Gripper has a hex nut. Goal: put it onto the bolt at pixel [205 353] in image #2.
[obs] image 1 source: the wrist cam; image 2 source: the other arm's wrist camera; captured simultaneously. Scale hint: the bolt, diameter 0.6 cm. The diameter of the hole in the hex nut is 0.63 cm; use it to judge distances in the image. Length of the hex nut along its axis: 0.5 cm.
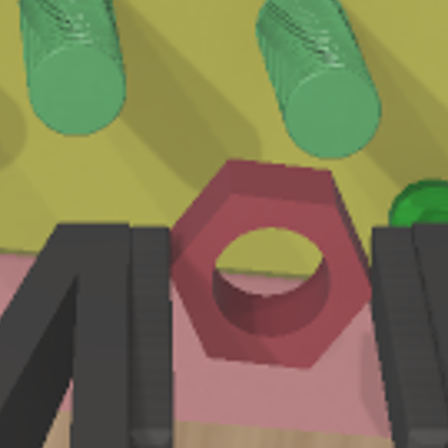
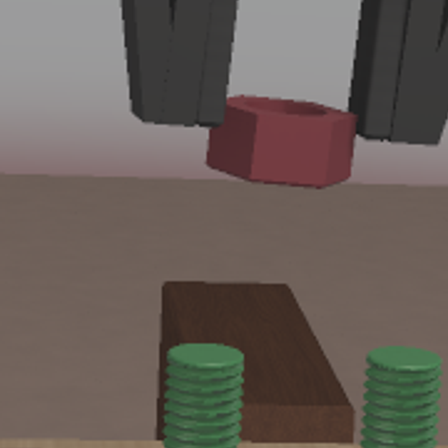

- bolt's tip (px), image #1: (333, 115)
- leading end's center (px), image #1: (267, 242)
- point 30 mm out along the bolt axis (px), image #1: (414, 341)
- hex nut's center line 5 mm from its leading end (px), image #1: (271, 282)
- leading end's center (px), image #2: (277, 174)
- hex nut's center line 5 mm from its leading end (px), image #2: (285, 109)
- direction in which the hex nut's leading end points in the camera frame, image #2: [-0.12, 0.98, 0.19]
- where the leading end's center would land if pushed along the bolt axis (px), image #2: (268, 344)
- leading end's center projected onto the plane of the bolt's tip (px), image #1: (241, 149)
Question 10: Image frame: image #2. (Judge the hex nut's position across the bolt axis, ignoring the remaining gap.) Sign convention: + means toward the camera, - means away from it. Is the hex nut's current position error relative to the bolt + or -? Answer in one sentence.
The error is -.
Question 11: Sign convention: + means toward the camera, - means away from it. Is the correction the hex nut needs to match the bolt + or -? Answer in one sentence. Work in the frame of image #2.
The correction is +.
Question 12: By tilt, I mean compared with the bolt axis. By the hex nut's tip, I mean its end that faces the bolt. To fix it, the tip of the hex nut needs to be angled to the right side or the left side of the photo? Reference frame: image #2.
It needs to be angled to the right side.
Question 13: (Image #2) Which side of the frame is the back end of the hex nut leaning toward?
Right
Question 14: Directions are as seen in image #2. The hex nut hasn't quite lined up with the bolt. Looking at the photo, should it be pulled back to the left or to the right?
It should be pulled back to the left.
